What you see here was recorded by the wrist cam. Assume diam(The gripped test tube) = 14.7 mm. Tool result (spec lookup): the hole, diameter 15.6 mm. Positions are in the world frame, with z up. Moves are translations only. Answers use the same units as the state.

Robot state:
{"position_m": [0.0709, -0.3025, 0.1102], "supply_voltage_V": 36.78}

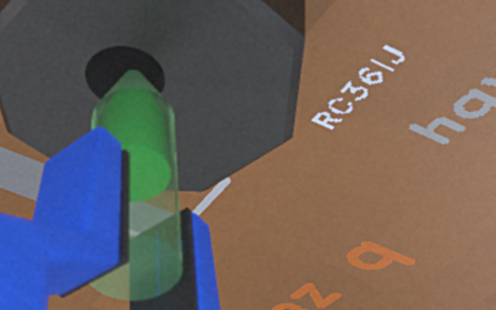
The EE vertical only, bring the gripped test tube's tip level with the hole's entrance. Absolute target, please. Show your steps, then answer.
Now at [0.0709, -0.3025, 0.1102]
Move by [0.0000, 0.0000, -0.0014]
x: 0.0709 + 0.0000 = 0.0709
y: -0.3025 + 0.0000 = -0.3025
z: 0.1102 - 0.0014 = 0.1088
Answer: [0.0709, -0.3025, 0.1088]
